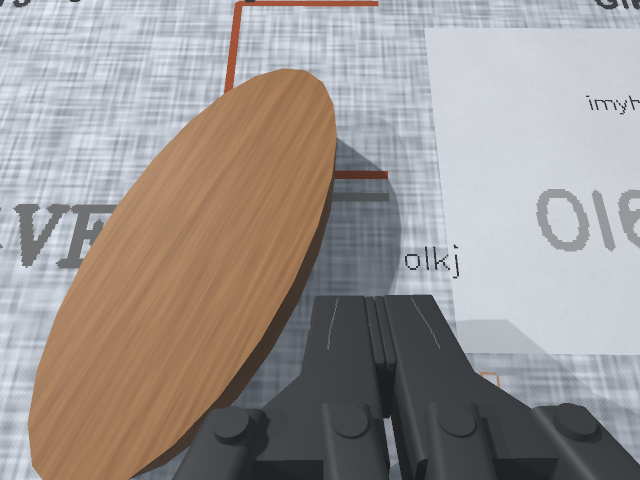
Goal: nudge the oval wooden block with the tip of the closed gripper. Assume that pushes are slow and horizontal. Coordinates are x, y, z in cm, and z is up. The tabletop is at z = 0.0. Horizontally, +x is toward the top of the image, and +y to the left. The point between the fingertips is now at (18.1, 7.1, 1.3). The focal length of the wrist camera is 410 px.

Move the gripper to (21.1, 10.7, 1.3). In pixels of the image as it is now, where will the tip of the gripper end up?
(209, 192)

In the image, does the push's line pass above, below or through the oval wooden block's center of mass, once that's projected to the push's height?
Above it

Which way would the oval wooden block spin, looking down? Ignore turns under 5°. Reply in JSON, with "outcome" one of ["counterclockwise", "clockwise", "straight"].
{"outcome": "counterclockwise"}

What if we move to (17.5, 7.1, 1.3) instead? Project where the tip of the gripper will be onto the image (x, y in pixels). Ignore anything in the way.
(373, 350)
